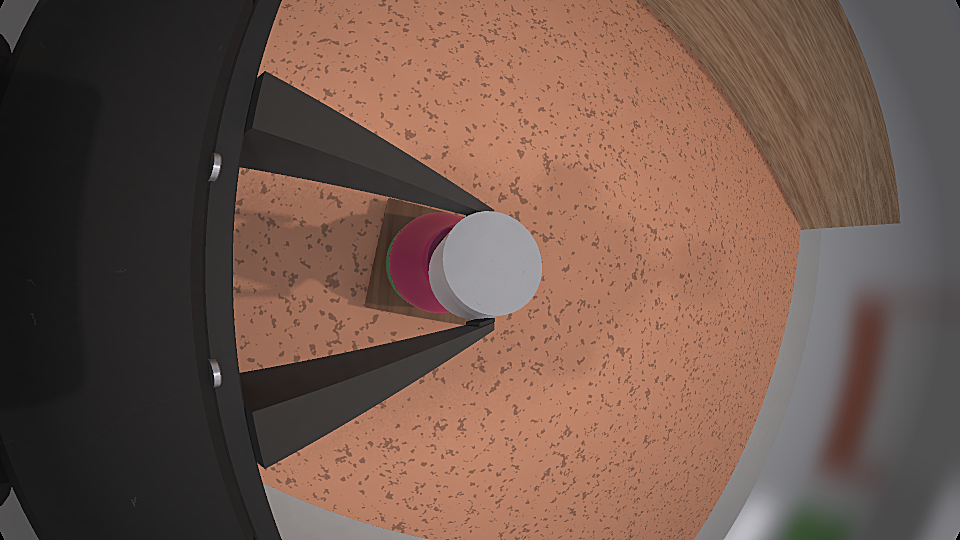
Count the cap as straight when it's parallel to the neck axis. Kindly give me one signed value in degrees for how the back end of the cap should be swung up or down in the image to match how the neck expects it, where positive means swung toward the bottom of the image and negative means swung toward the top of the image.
+11°
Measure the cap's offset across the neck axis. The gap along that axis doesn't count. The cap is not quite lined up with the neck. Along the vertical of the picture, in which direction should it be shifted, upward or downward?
Upward
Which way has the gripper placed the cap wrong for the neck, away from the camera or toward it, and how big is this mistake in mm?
Away from the camera, 2 mm.
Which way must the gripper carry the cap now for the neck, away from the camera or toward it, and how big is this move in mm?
Toward the camera, 2 mm.
